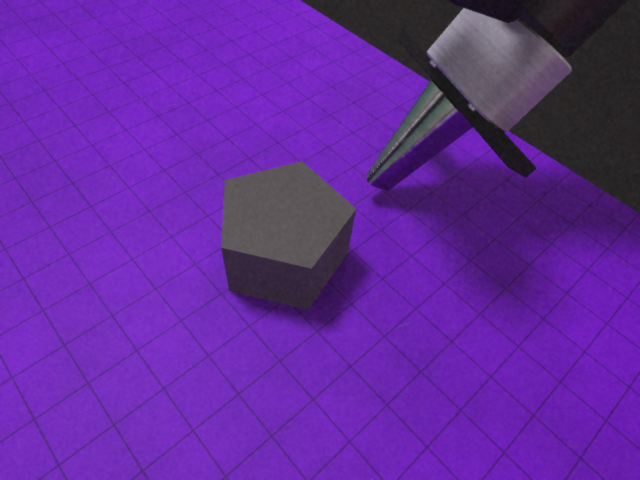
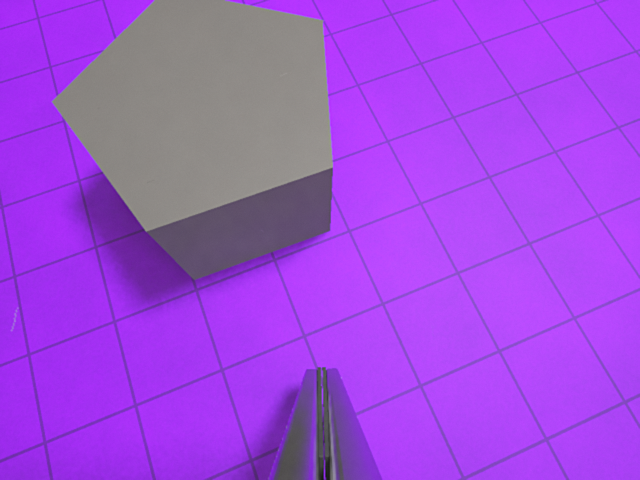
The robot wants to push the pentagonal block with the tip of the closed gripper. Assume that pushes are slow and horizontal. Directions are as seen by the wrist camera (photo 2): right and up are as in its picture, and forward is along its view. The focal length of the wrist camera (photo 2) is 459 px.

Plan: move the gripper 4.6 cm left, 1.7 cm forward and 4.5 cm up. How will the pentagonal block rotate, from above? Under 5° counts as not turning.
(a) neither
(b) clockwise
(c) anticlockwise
b

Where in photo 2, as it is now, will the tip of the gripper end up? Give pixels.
(139, 199)
